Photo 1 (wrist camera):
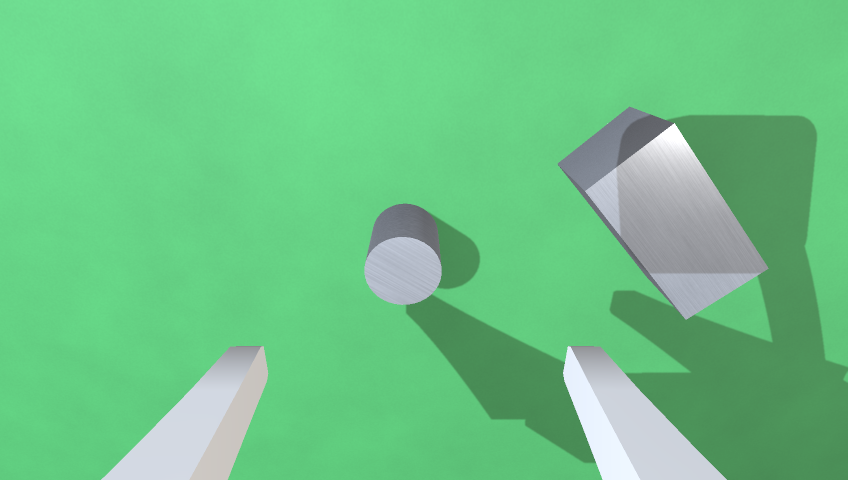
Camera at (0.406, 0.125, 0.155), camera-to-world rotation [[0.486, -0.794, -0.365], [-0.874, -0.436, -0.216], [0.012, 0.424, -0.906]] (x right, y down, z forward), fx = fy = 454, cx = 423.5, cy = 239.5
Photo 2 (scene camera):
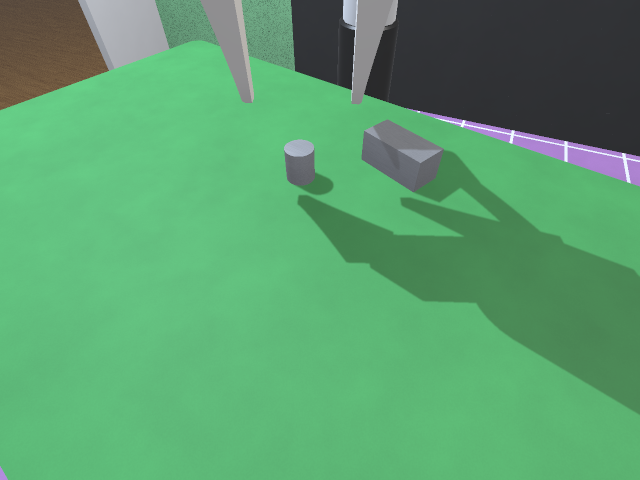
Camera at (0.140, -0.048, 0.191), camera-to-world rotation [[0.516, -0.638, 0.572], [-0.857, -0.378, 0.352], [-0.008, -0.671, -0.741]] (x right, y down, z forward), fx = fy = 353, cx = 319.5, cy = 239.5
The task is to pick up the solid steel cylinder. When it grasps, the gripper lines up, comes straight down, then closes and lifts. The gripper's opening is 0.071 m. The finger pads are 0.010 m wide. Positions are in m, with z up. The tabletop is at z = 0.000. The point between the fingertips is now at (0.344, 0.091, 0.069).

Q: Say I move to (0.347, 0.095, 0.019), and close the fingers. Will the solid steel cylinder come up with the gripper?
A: Yes.

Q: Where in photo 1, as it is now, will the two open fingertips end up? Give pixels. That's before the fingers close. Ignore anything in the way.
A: (303, 248) and (517, 249)

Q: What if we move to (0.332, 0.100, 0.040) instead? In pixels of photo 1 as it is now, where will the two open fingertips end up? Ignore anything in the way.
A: (251, 310) and (488, 310)

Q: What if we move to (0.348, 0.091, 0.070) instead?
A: (272, 348) and (578, 348)

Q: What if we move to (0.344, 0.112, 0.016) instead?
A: (253, 229) and (467, 230)

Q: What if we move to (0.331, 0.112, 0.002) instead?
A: (254, 241) and (446, 241)

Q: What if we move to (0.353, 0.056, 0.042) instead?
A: (414, 320) and (649, 320)
